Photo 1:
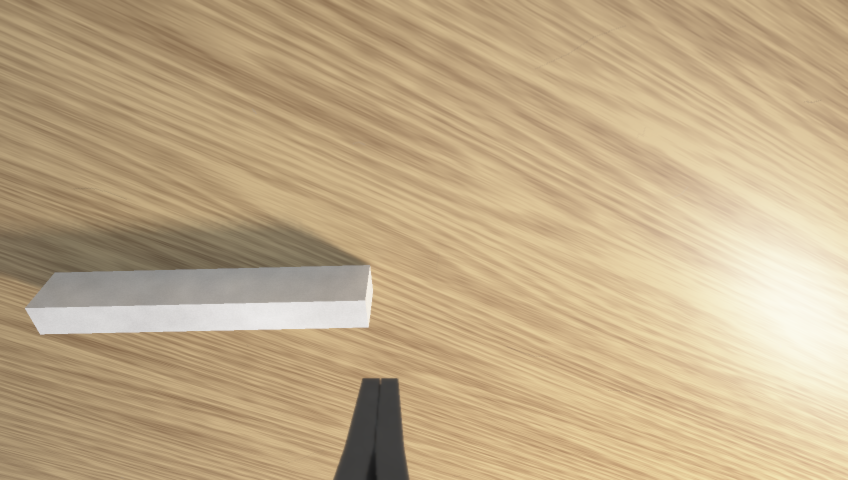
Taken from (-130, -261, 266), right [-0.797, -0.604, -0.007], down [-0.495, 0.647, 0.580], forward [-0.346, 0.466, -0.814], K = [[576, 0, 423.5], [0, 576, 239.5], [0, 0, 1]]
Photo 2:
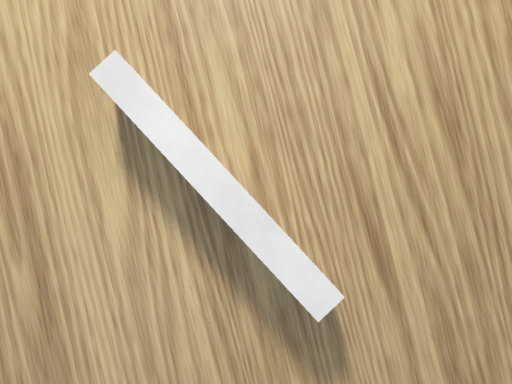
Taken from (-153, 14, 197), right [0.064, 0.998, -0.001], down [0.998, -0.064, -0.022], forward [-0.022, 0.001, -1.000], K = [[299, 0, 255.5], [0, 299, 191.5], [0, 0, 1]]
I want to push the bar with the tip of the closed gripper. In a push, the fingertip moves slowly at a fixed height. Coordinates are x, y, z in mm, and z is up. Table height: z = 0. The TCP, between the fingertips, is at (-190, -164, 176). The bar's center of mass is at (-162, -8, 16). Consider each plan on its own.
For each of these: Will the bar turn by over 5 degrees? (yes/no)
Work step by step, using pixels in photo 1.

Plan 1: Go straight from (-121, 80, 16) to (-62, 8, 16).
Center of mass: (207, 299)
Path: (85, 352) to (19, 230)
Looking along the push, its line passes 88 mm left of the center of mass.
Pushing on the left turns it clockwise.
Answer: yes

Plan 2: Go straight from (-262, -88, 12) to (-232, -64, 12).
Center of mass: (207, 299)
Path: (428, 290) to (361, 291)
The line of the push goes through the center of mass.
That leaves almost no lever to turn it.
Answer: no

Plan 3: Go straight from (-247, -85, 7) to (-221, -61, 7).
Center of mass: (207, 299)
Path: (405, 276) to (345, 280)
The line of the push goes through the center of mass.
That leaves almost no lever to turn it.
Answer: no
